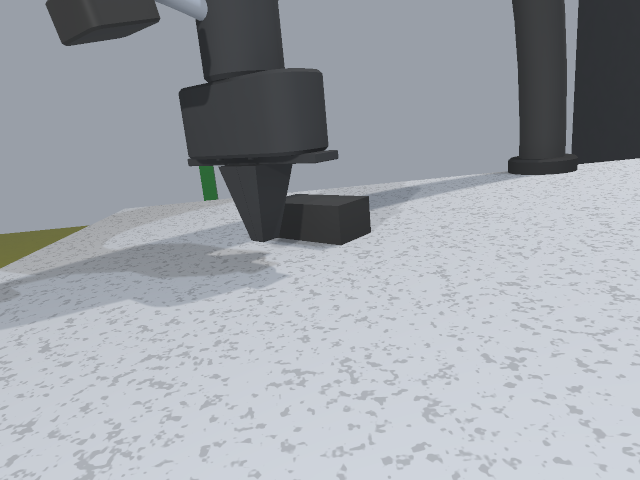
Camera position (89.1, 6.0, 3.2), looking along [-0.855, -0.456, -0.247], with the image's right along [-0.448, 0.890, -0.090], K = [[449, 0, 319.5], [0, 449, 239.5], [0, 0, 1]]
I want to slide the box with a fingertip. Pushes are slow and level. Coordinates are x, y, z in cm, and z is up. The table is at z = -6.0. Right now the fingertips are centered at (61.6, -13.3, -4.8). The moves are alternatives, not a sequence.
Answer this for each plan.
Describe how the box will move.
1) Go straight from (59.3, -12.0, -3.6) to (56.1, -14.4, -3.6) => It slides, and turns clockwise by about 20° (seen from above).
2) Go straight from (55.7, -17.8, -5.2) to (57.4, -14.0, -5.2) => It slides, and turns counterclockwise by about 15° (seen from above).
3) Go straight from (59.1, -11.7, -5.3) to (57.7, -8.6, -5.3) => It slides, and turns counterclockwise by about 25° (seen from above).
